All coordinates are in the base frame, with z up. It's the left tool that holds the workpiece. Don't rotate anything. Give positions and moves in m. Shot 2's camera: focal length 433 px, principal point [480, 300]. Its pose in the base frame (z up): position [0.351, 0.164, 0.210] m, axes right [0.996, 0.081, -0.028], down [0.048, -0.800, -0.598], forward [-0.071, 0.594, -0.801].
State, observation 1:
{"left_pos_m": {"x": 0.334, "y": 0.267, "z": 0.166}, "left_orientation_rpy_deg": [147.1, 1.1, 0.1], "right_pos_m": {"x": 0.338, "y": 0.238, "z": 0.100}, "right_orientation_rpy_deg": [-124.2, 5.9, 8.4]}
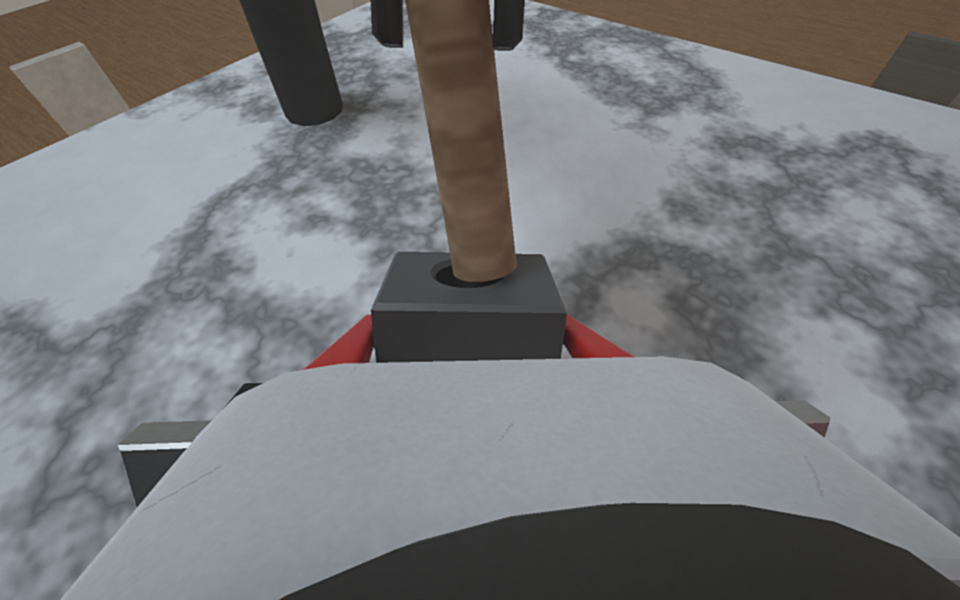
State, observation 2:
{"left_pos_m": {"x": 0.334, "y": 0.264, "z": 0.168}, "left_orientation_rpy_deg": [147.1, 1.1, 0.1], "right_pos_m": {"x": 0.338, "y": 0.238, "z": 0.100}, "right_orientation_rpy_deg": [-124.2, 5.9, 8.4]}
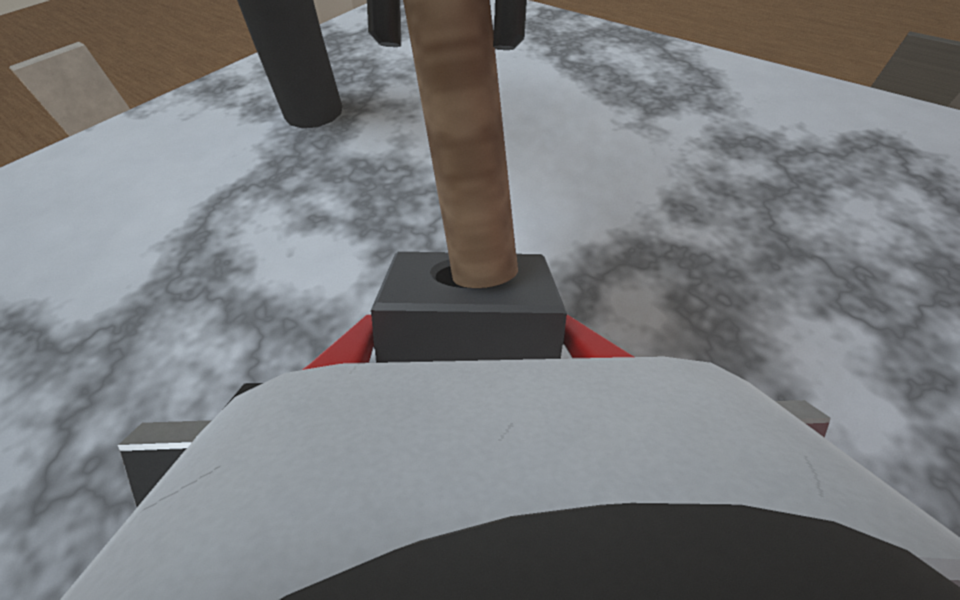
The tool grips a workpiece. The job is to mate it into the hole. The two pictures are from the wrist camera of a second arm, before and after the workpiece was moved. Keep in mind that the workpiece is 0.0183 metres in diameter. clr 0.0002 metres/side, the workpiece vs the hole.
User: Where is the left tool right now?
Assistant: {"x": 0.334, "y": 0.264, "z": 0.168}
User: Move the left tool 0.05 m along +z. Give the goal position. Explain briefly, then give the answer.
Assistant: Now at {"x": 0.334, "y": 0.264, "z": 0.168}
Move by {"x": 0.000, "y": 0.000, "z": 0.050}
x: 0.334 + 0.000 = 0.334
y: 0.264 + 0.000 = 0.264
z: 0.168 + 0.050 = 0.218
Answer: {"x": 0.334, "y": 0.264, "z": 0.218}
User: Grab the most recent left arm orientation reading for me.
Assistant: [147.1, 1.1, 0.1]
